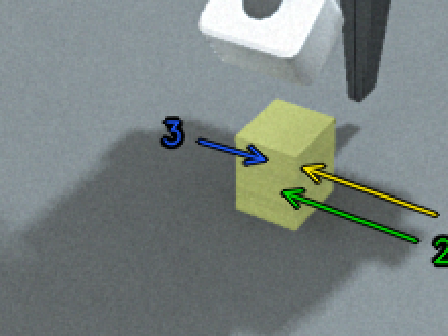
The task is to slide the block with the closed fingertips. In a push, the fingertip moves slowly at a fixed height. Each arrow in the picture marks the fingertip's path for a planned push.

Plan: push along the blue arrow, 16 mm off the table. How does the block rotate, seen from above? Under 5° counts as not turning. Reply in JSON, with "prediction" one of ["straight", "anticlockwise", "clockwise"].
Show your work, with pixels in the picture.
The push goes from (199, 141) to (263, 159).
In the picture, it goes mostly right.
The center of mass is at (285, 164).
The push's line passes through the center of mass.
Pushing right, through the center of mass, slides it with almost no turn.
Answer: {"prediction": "straight"}
